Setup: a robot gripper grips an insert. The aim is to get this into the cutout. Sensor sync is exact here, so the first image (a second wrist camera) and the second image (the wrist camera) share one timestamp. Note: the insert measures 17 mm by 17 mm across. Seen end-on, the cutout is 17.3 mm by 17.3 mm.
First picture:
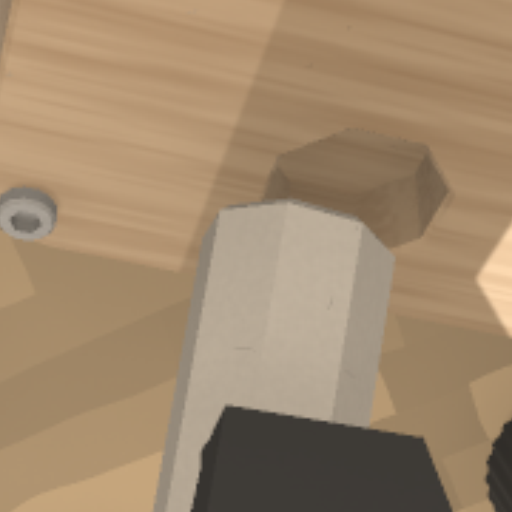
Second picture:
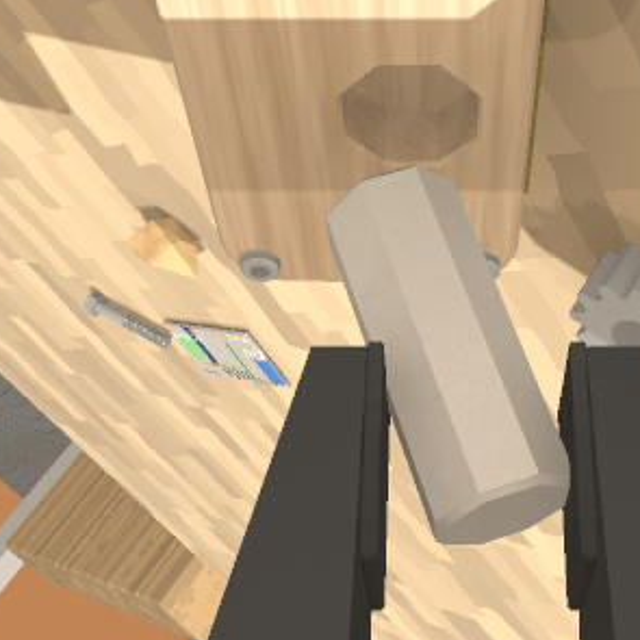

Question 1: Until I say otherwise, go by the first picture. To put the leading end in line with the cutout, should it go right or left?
right

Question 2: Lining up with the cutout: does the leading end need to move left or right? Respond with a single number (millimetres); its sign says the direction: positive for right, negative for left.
5.4

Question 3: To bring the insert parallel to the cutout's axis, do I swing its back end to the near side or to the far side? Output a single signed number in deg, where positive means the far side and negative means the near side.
-16

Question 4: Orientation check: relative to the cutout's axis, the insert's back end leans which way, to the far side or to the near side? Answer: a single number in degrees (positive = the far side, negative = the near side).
16

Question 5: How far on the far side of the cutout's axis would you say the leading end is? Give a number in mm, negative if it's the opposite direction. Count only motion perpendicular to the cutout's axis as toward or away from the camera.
-5.2

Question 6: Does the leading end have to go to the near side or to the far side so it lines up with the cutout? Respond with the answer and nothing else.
far side

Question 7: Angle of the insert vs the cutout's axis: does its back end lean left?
yes

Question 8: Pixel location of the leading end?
(299, 238)

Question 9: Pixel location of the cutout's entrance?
(354, 202)

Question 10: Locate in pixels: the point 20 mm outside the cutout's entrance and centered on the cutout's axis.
(362, 365)

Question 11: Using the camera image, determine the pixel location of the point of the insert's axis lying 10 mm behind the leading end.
(282, 338)

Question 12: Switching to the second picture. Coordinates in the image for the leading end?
(388, 208)

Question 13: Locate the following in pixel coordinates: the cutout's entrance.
(410, 119)

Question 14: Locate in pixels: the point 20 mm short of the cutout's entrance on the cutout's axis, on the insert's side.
(407, 244)

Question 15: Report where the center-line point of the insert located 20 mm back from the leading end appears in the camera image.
(438, 336)

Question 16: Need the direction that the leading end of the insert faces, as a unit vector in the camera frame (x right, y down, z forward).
[-0.33, -0.87, 0.37]

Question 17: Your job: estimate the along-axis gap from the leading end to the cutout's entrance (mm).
8.8 mm

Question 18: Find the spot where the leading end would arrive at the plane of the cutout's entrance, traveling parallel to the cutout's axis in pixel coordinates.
(390, 155)

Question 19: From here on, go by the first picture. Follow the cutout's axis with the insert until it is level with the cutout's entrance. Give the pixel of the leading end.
(297, 168)
